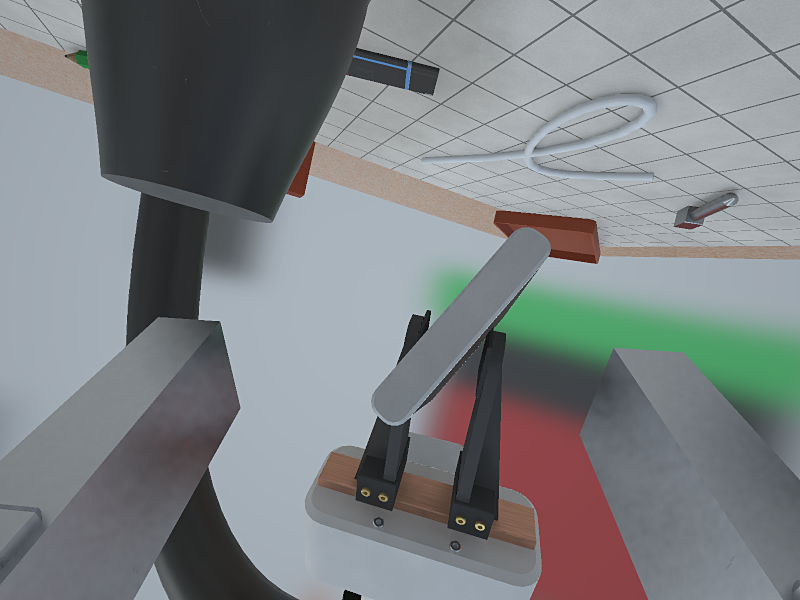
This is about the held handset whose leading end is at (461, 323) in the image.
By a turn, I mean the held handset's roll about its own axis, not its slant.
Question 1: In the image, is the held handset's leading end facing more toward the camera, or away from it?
Toward
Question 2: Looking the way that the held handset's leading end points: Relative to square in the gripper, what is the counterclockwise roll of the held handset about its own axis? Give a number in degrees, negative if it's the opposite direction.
29
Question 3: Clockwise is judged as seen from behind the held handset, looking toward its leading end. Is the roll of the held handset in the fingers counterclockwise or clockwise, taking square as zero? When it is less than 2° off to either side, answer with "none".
Counterclockwise
